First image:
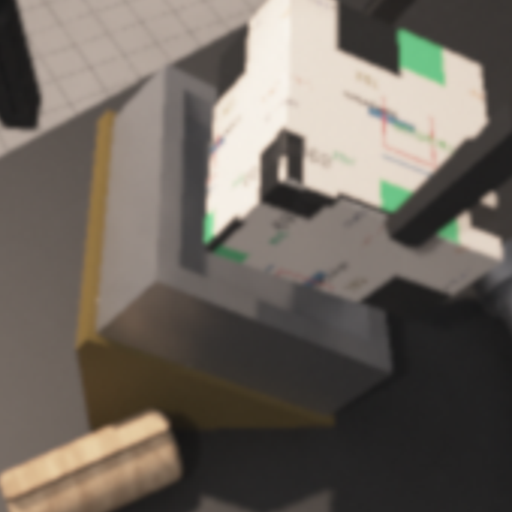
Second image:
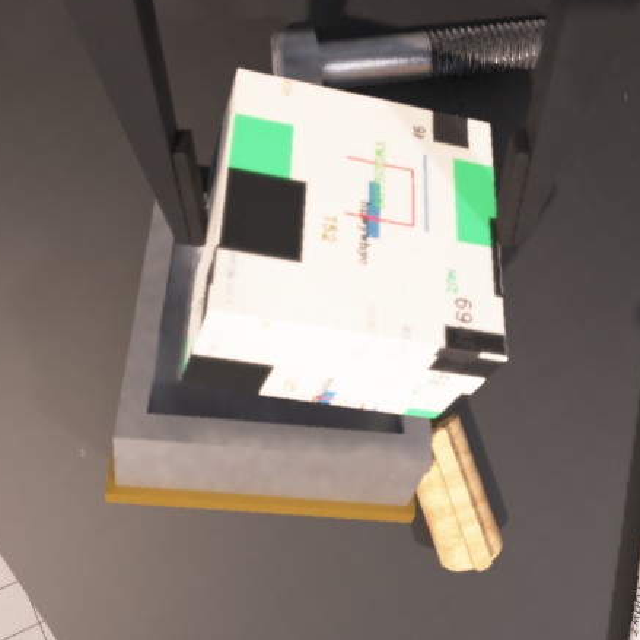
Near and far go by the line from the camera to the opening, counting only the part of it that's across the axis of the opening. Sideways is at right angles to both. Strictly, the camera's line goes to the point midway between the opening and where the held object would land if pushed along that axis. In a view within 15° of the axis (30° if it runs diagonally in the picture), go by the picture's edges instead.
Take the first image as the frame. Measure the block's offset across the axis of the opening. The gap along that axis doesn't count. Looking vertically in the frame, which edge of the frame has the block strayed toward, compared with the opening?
The bottom edge
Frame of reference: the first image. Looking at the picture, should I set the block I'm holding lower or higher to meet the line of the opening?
higher
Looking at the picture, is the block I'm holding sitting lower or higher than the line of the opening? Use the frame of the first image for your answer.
lower
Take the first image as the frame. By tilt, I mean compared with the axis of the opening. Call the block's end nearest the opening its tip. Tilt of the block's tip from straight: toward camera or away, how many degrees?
Away, 9°
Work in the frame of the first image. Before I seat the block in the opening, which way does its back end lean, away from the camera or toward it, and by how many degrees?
Toward the camera, by 9 degrees.
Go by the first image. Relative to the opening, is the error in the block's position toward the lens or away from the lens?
Toward the lens
